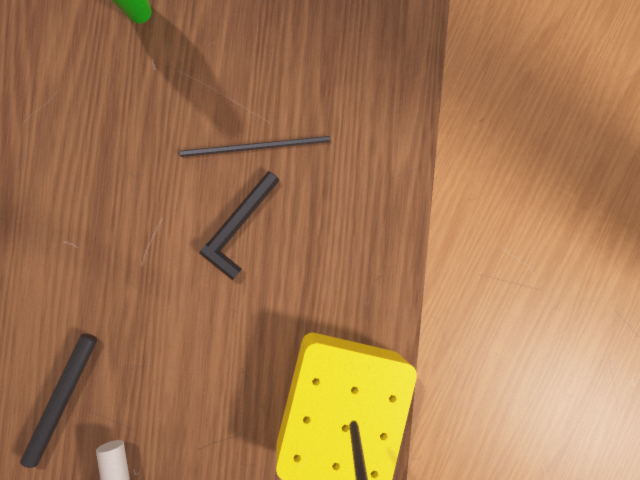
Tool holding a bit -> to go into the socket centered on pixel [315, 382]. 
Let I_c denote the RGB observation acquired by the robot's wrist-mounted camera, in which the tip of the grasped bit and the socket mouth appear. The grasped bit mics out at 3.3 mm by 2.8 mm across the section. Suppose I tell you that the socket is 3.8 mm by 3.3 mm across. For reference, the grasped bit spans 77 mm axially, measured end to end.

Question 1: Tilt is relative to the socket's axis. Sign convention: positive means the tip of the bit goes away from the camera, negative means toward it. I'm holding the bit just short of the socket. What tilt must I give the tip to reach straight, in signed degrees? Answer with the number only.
-4

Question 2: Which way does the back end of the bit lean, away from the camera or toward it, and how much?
Toward the camera, 4 degrees.

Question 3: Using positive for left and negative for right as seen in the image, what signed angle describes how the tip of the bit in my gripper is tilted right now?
-6°

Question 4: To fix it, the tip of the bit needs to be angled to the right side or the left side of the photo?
It needs to be angled to the left side.

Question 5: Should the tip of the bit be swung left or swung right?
It should be swung left.

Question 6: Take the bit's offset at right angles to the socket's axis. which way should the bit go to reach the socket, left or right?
left

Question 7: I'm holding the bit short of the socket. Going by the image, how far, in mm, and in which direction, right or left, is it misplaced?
9 mm, right

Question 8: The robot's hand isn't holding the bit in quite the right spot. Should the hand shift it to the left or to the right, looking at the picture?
It should shift it to the left.
